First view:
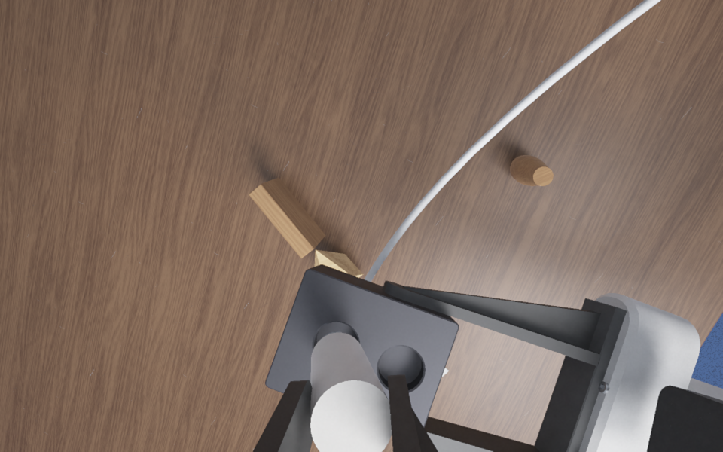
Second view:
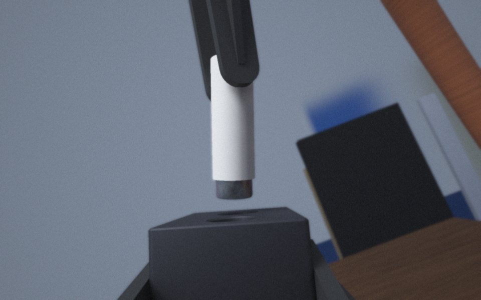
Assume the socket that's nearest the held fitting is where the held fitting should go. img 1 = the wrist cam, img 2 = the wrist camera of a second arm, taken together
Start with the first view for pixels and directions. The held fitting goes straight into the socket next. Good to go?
Not yet. Tilt the held fitting's tail end 9.0° left, pivoting on its tip. Shift the held fitting 0.9 mm left and 1.4 mm up in the image. Then guide it straight in.
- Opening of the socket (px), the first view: (336,345)
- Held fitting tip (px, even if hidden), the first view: (336,353)
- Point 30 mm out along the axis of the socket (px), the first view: (326,367)
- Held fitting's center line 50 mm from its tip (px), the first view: (348,403)
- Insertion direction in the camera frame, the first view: [0.04, 0.04, 1.00]
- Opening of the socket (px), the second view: (237,212)
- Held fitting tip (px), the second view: (234,196)
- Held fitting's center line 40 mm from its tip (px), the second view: (232,108)
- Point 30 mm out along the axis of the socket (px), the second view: (233,147)
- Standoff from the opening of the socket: 7.4 mm
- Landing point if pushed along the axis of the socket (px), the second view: (235,213)
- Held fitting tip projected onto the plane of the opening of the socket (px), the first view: (338,348)

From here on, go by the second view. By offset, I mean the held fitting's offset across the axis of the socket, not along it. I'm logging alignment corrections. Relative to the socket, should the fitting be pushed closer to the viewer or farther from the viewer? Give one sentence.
It should be pushed farther from the viewer.

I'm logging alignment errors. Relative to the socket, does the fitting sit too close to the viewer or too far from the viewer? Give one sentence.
It sits too close to the viewer.

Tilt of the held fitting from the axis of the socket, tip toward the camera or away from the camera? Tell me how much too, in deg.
Away, 8.6°

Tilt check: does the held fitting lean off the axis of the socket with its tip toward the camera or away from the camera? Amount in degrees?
Away, 8.6°
